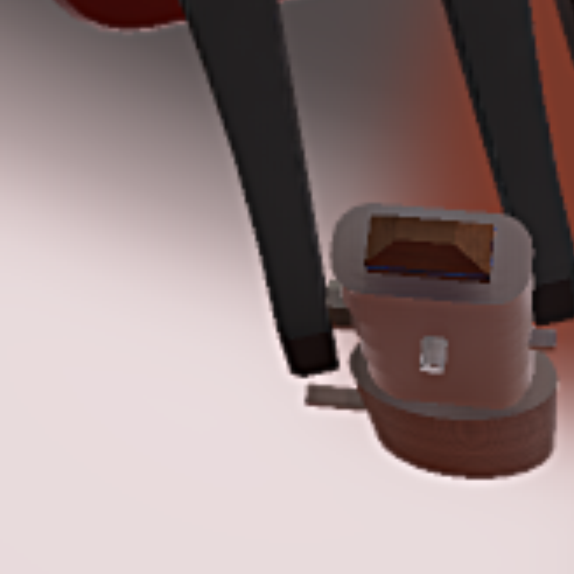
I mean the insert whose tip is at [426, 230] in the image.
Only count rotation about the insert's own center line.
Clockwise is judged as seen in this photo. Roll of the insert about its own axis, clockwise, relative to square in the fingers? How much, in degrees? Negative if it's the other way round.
18
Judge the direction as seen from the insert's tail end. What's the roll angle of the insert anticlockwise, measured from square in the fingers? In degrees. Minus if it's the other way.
18
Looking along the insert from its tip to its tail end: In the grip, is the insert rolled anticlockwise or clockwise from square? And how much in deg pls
clockwise, 18°
